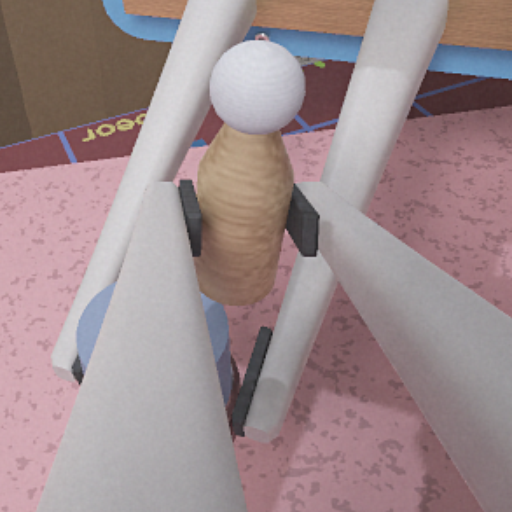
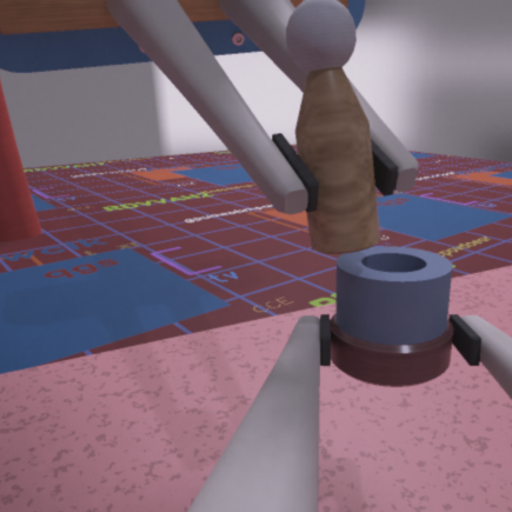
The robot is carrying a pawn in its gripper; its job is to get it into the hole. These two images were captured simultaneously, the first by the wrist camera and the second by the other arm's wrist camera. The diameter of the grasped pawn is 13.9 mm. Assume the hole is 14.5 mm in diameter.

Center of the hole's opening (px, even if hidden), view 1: (151, 328)
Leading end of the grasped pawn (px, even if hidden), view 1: (232, 273)
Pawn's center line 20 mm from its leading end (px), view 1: (244, 186)
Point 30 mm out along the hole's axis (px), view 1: (130, 191)
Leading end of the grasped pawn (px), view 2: (345, 244)
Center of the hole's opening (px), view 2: (393, 262)
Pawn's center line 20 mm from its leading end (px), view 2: (333, 142)
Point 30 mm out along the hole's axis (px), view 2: (400, 121)
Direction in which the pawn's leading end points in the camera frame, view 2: [0.13, 0.94, 0.32]
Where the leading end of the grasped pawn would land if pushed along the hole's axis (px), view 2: (345, 276)
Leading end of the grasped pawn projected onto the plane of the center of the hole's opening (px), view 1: (234, 301)
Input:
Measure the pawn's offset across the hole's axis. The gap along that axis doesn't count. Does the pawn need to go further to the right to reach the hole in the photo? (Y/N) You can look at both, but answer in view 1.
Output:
N
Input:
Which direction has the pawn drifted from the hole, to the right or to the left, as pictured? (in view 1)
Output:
It has drifted to the right.
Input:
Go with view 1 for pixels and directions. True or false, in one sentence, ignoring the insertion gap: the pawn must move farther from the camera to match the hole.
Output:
False, it must not move farther from the camera.
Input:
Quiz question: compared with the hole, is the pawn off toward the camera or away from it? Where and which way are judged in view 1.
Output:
Away from it
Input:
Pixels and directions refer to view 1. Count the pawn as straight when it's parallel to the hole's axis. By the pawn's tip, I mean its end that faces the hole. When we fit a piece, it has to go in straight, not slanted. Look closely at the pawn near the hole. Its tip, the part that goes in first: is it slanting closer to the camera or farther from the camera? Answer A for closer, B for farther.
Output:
B
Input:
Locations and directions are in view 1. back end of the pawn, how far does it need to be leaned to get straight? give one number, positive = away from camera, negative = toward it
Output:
+4°
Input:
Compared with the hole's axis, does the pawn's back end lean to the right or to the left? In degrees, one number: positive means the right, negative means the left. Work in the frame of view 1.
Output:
6
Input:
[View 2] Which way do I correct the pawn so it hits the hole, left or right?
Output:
right
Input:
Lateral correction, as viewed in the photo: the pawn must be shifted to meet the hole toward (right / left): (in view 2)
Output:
Right
